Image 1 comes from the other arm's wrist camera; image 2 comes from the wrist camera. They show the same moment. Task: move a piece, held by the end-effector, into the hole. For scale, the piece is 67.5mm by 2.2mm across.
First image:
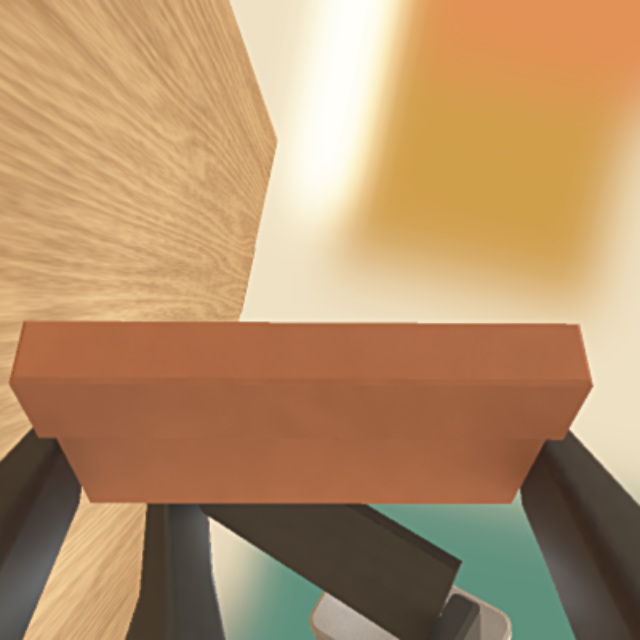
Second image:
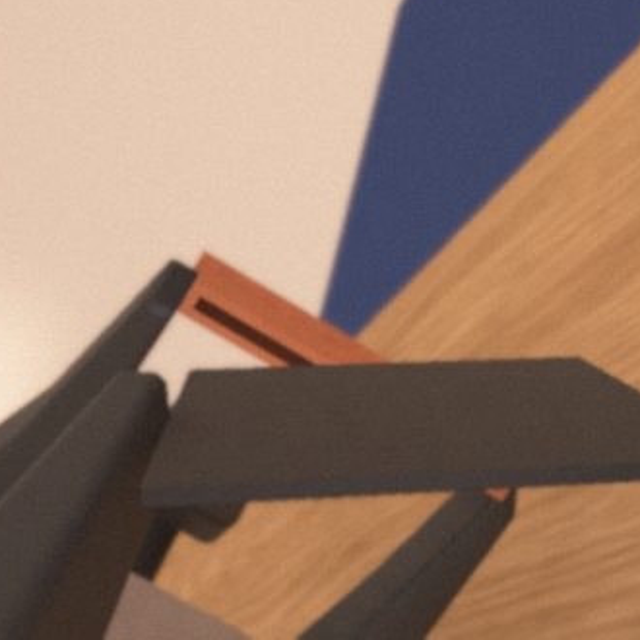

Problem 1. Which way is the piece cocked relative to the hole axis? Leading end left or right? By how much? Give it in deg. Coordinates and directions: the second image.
Right, 1.1°
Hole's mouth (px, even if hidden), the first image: (301, 485)
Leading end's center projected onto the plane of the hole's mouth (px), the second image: (377, 351)
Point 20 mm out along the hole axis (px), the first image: (301, 525)

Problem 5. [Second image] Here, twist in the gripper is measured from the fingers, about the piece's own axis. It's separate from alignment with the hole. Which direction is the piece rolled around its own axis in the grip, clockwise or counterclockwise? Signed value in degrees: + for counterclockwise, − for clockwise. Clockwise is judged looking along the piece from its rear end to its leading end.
0.0

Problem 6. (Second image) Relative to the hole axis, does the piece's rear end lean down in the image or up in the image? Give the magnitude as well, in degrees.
Up, 1.1°

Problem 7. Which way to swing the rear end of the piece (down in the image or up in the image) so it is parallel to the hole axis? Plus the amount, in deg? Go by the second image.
Down, 1.1°
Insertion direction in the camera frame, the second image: [-0.18, 0.00, 0.98]
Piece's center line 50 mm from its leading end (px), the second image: (435, 439)
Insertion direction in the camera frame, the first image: [0.01, -0.61, -0.80]
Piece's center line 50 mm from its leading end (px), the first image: (308, 553)

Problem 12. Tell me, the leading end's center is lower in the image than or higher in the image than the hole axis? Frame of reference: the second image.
Higher

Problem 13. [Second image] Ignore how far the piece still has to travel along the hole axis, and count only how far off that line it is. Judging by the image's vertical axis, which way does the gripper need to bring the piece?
Down

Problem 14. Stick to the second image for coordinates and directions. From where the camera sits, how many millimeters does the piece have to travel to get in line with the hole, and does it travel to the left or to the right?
4.6 mm, to the left

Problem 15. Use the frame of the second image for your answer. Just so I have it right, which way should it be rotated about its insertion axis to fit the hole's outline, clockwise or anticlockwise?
Clockwise

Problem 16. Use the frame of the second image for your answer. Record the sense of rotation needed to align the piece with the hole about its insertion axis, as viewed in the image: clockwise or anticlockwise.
clockwise
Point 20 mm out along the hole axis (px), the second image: (365, 420)
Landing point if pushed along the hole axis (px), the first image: (303, 435)
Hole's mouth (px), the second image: (353, 394)
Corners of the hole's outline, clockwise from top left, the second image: (201, 296), (505, 475), (497, 487), (193, 309)
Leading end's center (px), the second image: (389, 368)
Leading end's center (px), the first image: (303, 472)

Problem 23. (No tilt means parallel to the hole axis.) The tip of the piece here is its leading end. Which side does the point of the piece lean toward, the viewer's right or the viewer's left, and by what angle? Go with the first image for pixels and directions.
The viewer's left, 1.5°

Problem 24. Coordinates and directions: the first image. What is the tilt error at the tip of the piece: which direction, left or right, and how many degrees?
Left, 1.5°
